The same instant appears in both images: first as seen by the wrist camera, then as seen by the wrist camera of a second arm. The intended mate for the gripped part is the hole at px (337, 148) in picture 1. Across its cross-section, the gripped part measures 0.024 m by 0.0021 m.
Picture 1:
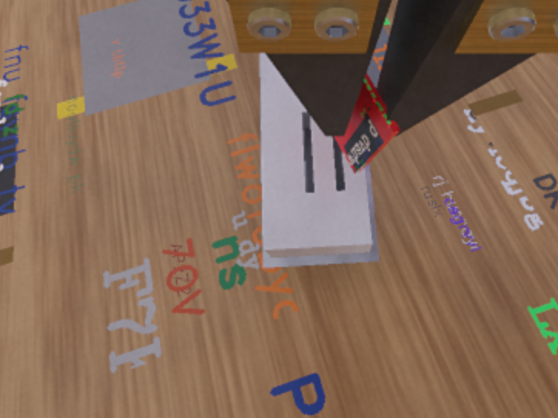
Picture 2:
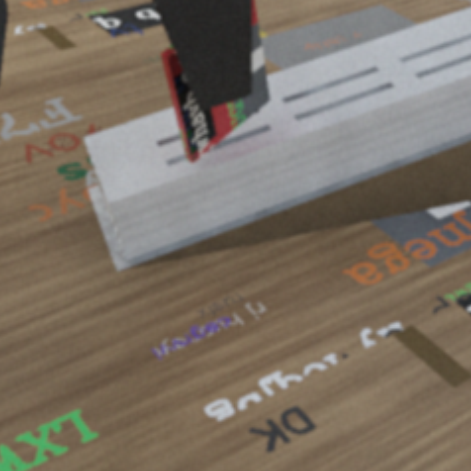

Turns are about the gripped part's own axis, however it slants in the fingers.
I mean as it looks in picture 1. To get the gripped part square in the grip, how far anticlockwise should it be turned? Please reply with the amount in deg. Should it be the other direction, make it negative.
-27
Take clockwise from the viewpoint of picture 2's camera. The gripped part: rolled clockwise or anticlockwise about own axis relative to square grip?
Anticlockwise
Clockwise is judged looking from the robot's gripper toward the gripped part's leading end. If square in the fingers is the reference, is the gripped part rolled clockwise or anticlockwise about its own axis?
Anticlockwise
